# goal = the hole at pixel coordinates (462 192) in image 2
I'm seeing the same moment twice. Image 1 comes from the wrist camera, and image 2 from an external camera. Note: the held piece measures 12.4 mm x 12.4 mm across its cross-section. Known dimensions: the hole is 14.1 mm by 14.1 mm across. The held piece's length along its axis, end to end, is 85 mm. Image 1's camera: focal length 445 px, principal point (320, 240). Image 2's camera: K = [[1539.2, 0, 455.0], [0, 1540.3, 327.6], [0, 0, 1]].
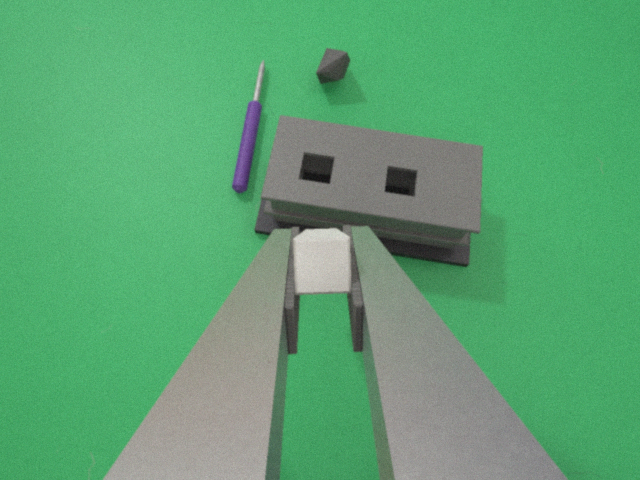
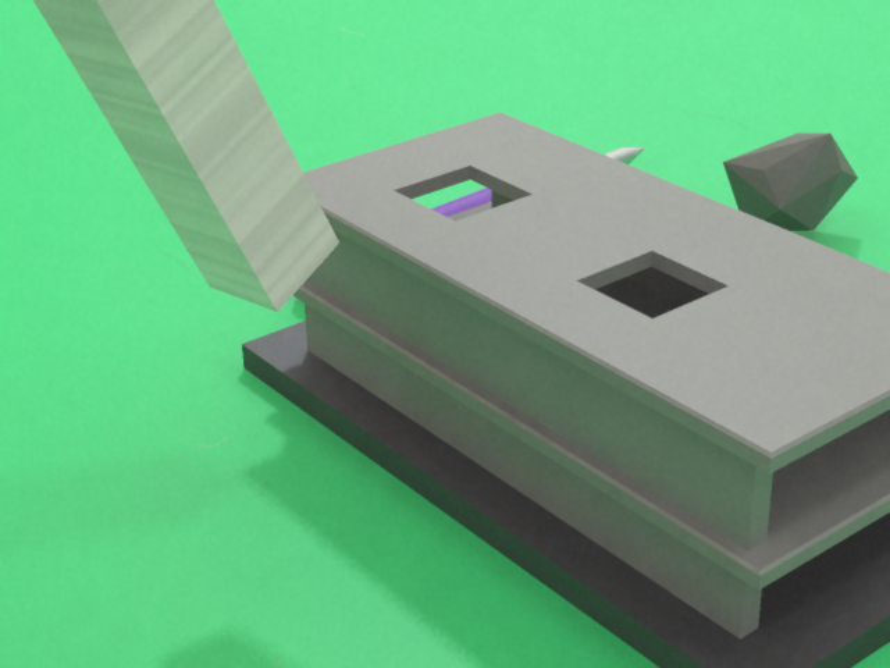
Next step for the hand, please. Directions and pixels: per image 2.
Swing the held piece's rear end 18° right and 16° away from the camera, pivoting on its bottom. Roll it 11° clockwise, as seen from its rear end. Move the held piece 25.3 mm right and 27.5 mm away from the camera. Then slide it straight in.
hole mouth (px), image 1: (316, 167)
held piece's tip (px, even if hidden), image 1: (321, 244)
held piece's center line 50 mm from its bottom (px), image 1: (322, 253)
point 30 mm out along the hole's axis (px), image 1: (318, 127)
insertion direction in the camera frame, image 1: [-0.03, 0.37, 0.93]
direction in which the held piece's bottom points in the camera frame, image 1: [0.00, -0.05, 1.00]
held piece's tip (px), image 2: (275, 268)
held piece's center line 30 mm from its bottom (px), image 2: (171, 83)
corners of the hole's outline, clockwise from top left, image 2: (393, 190), (470, 165), (532, 194), (455, 221)
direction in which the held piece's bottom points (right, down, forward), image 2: [0.31, 0.66, 0.68]
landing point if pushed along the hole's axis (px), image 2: (277, 287)
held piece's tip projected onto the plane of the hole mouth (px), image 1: (321, 246)
